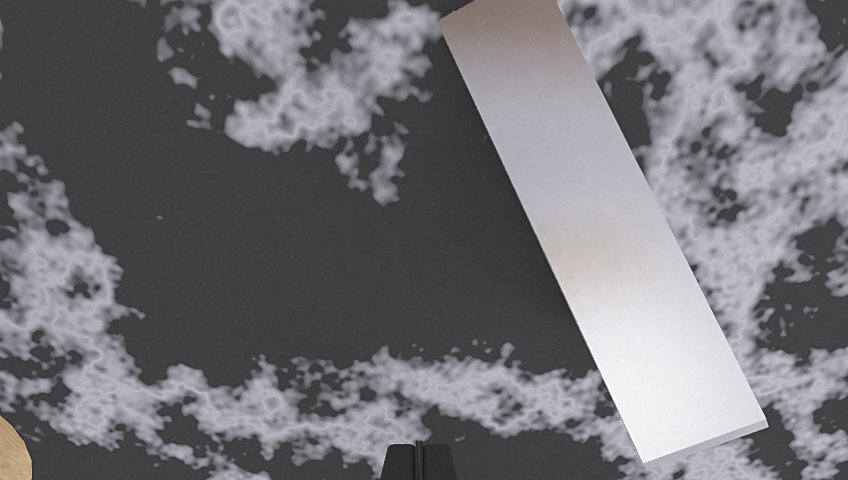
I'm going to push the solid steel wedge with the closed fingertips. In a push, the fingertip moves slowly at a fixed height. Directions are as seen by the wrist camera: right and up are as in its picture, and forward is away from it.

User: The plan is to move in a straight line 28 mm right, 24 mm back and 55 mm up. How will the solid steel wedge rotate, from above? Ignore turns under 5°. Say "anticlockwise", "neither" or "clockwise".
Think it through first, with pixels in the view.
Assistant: The push goes from (419, 459) to (558, 233).
In the view, it goes mostly up.
The center of mass is at (597, 241). Projected to the push's height, it's at (606, 253).
The push's line passes left of the center of mass.
Pushing up, left of the center of mass, turns it clockwise.
Answer: clockwise

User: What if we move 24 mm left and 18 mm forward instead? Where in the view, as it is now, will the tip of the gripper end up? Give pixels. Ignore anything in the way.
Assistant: (333, 433)
